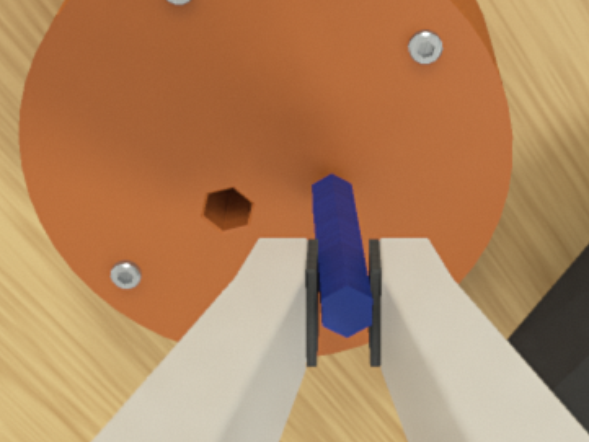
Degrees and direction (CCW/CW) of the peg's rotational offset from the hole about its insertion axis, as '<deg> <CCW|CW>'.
14 CCW

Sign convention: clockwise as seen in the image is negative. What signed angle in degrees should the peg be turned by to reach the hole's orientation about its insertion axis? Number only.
-14

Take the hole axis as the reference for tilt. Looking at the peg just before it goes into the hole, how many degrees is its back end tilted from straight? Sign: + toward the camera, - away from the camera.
+10°

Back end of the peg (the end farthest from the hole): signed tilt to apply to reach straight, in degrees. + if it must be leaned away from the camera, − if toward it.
10°

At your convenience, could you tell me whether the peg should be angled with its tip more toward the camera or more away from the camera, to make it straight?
Toward

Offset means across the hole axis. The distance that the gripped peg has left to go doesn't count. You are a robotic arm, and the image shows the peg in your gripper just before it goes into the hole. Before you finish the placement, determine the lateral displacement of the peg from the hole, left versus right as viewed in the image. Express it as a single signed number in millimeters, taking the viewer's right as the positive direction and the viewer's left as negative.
+17 mm

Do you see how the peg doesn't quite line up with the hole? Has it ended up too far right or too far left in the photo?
It's ended up too far right.

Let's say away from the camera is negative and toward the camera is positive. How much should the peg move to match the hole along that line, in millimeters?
-6 mm

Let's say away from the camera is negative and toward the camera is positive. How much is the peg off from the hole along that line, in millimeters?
+6 mm

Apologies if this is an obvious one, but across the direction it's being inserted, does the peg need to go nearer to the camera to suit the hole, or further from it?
further

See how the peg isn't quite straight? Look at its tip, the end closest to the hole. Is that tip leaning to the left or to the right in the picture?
Left

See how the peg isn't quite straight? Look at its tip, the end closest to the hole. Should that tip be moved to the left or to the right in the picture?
Right
